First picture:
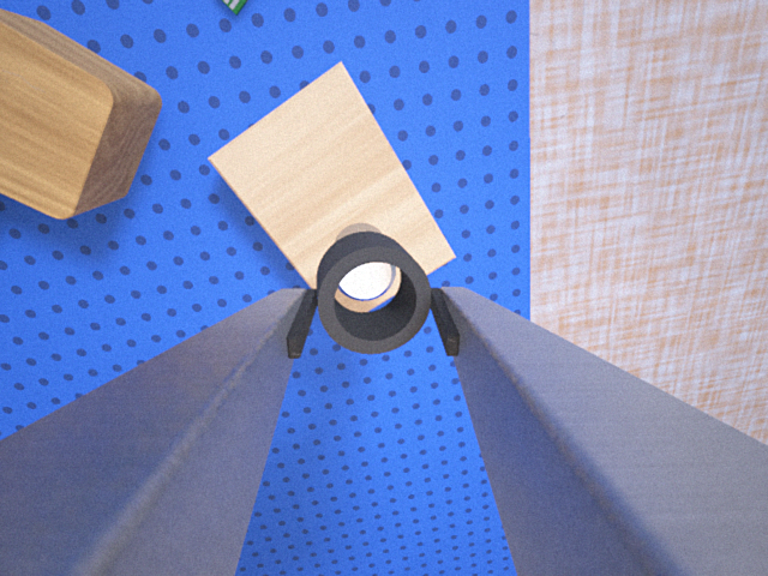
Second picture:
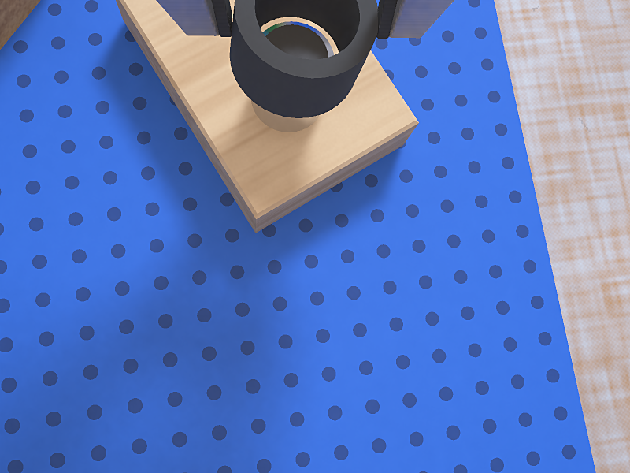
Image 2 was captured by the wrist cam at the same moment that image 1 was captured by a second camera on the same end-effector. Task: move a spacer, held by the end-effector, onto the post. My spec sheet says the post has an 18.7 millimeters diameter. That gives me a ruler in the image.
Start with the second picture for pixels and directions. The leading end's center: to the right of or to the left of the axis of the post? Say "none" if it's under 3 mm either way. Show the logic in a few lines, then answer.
Leading end at (294, 58), post at (293, 57)
Gap along the axis ≈ 1.5 mm
Pushed straight on, it lands at (293, 61)
Its miss has a component of 1.1 px to the right
Scale that way ≈ 4.57 px/mm
Offset = 1.1 / 4.57 = 0.2 mm
So: none

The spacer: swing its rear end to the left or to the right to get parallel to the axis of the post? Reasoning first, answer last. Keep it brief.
Leading end at (294, 58)
10 mm back along its center line: (301, 34)
If it were straight, that would be at (297, 37)
The difference has a component of 3.4 px to the right
At about 4.95 px/mm, that's 3.4 / 4.95 = 0.7 mm
Its rear end leans asin(0.7 / 10) = 4° that way, so its leading end points to the left
So: Left

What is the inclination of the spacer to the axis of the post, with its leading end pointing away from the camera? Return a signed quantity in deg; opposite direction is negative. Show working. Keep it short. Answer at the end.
If it were straight, the spacer would be seen about 25° from end-on
It's seen about 30° from end-on
Its rear end leans 30 - 25 = 5° further from the camera, so its leading end points nearer to the camera
So: -5

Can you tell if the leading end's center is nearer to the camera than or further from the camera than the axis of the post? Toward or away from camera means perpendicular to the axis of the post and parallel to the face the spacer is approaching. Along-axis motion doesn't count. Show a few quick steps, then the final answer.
The second picture: leading end at (294, 58), post at (293, 57)
The first picture: leading end at (365, 279), post at (364, 274)
Let g be the gap along the axis, d the offset away from the second picture's camera, and s the offset to the right in the second picture
s ≈ 0.3 mm
In the second picture it looks -0.3 mm out along the axis: 0.43 g + 0.9 d = -0.3
In the first picture it looks 1.6 mm out along the axis: 0.37 g - 0.9 d + 0.24 s = 1.6
Solving: g = 1.5 mm, d = -1.1 mm
So: Nearer
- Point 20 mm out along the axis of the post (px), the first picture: (369, 304)
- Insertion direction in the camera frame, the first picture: [-0.10, -0.40, 0.91]
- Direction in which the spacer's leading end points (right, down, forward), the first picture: [-0.18, -0.33, 0.93]
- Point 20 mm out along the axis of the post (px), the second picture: (299, 11)
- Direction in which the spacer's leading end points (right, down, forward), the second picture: [-0.17, 0.24, 0.96]
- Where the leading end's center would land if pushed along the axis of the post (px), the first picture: (365, 277)

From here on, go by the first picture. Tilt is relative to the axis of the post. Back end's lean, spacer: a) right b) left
a

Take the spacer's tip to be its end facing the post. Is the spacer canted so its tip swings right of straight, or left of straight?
Left
